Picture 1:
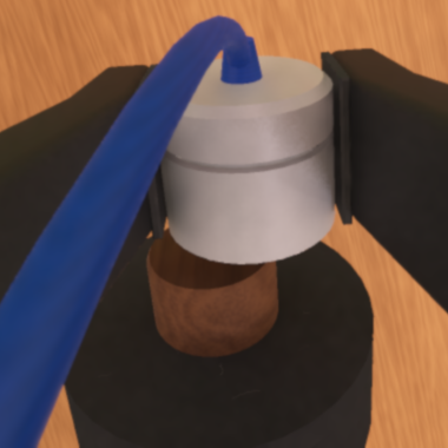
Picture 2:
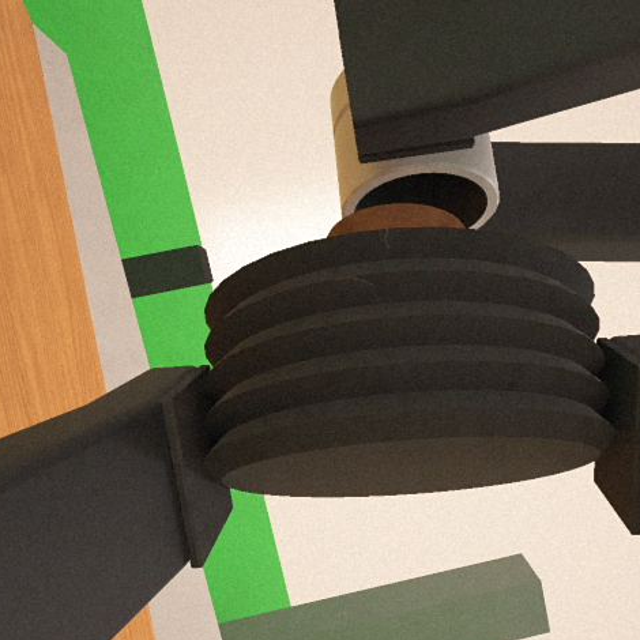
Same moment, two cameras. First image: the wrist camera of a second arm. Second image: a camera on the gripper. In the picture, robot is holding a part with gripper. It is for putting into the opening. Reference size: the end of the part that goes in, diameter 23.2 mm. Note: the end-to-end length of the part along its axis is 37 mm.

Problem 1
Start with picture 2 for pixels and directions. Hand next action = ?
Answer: Tilt the part's tail end 3 deg right, pivoting on its tip. Shift the part 4.6 mm right and 8.0 mm to the far side. Then slide it straight in.
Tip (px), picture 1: [210, 247]
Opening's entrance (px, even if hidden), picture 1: [251, 215]
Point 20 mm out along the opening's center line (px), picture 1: [258, 313]
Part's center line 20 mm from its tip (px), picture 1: [219, 333]
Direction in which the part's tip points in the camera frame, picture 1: [-0.06, -0.93, -0.37]
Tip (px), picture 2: [396, 240]
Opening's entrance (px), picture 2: [420, 212]
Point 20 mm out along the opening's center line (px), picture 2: [435, 319]
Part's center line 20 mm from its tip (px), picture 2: [405, 360]
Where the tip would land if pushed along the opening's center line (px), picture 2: [390, 190]
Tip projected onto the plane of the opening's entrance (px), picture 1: [206, 203]
